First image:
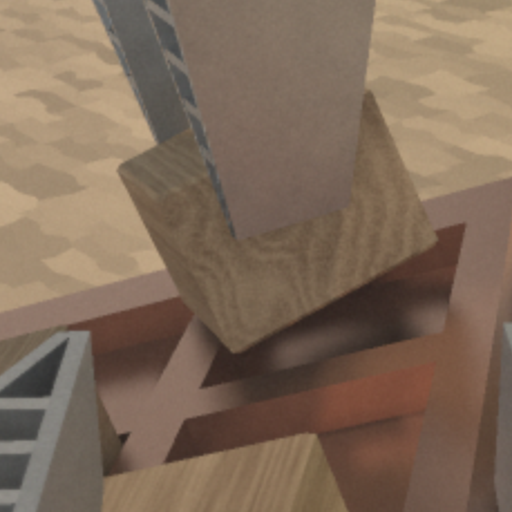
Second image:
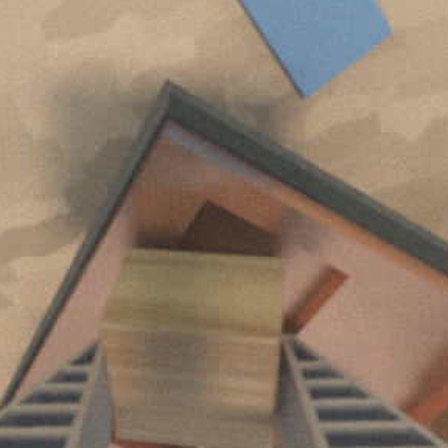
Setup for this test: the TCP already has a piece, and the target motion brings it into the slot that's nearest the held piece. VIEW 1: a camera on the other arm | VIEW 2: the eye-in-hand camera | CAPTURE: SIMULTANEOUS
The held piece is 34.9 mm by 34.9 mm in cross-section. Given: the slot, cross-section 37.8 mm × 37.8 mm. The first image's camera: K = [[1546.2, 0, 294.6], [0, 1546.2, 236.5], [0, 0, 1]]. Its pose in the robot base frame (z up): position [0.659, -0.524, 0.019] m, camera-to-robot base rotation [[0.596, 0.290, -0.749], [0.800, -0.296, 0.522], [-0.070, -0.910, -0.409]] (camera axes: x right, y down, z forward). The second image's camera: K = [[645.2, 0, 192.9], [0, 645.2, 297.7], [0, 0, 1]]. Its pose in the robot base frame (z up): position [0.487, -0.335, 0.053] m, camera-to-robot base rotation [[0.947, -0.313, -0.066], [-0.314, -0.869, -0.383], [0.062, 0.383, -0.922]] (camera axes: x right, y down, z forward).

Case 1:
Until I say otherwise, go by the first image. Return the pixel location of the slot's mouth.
[339, 301]

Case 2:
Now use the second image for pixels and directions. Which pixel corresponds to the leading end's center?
[207, 311]

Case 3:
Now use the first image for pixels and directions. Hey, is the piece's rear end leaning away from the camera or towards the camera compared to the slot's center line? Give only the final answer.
away

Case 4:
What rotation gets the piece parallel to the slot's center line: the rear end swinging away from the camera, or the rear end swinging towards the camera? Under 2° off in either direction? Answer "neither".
towards

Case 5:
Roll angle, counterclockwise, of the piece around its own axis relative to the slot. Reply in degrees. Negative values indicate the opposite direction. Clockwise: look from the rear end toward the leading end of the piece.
30

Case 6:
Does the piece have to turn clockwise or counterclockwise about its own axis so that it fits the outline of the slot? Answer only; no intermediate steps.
clockwise

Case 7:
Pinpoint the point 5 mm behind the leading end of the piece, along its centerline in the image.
[292, 249]

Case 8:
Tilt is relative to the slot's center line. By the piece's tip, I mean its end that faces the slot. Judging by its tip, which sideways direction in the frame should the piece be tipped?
Left

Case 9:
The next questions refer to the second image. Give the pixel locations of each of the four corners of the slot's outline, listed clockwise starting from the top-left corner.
[206, 198], [350, 275], [260, 376], [130, 315]

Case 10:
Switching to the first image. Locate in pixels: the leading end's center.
[305, 277]

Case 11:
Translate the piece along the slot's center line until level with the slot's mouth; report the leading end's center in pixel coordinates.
[313, 295]

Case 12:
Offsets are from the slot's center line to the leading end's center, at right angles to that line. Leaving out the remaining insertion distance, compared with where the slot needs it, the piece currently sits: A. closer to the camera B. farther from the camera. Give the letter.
B

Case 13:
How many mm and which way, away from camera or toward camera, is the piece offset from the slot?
6 mm away from the camera.

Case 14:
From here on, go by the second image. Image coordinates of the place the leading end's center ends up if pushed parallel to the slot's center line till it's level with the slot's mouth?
[207, 302]

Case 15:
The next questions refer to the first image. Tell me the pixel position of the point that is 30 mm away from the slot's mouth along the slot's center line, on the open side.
[271, 126]

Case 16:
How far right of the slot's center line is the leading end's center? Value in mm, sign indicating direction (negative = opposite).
-3

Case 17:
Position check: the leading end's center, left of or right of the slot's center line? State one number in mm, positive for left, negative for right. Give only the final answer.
3

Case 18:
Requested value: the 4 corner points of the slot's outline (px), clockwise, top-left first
[253, 277], [466, 221], [442, 331], [198, 389]

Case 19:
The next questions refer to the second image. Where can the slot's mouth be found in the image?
[236, 296]

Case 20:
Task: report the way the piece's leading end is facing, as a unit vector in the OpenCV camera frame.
[0.15, -0.64, 0.76]

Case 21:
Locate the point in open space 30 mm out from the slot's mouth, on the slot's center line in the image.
[232, 385]

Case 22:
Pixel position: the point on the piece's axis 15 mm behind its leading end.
[197, 356]

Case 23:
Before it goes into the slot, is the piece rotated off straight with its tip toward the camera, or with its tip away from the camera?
It's rotated with its tip toward the camera.

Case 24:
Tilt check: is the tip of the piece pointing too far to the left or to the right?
right

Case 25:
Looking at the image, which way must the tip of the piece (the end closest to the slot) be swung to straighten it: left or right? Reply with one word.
left
